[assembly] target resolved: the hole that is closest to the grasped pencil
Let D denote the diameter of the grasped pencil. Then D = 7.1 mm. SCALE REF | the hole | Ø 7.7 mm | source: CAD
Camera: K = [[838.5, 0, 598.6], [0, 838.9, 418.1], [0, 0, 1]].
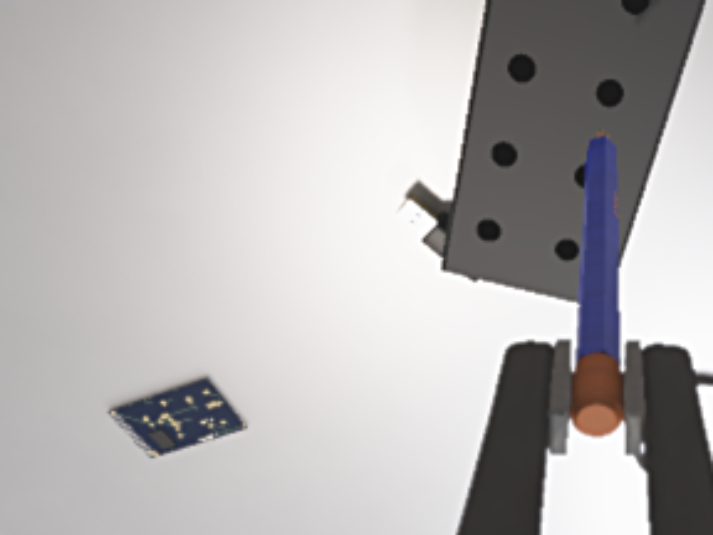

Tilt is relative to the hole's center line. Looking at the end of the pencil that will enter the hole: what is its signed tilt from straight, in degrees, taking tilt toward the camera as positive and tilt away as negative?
-3°
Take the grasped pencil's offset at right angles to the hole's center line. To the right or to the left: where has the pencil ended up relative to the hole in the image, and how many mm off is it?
To the left, 2.0 mm
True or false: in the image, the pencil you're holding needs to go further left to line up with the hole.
False
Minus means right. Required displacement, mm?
-2.0 mm
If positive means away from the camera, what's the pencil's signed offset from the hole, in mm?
-1.5 mm
